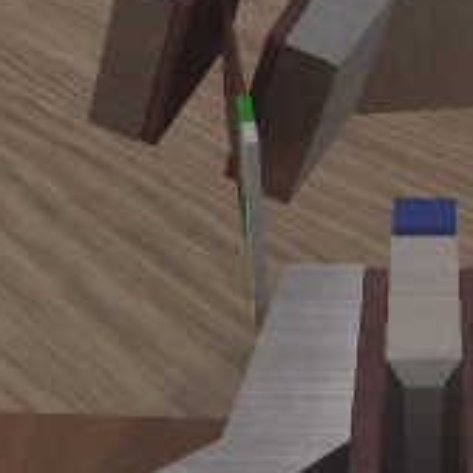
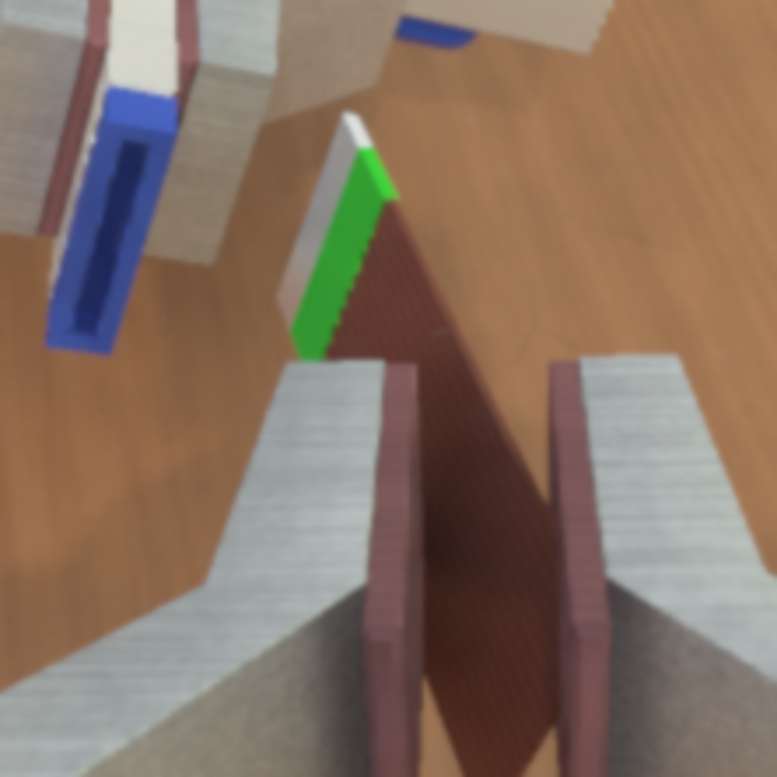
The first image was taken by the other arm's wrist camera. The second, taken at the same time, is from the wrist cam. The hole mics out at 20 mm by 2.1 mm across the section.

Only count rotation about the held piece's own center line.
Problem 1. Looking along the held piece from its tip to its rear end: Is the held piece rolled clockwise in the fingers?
no
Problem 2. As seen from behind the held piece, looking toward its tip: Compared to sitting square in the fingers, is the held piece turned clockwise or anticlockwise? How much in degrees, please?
clockwise, 21.7°
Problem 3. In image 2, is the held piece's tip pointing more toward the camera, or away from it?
away
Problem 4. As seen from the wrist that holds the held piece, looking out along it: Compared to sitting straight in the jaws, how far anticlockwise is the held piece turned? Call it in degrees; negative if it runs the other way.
-21.7
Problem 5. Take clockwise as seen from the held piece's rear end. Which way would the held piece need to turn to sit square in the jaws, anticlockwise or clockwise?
anticlockwise
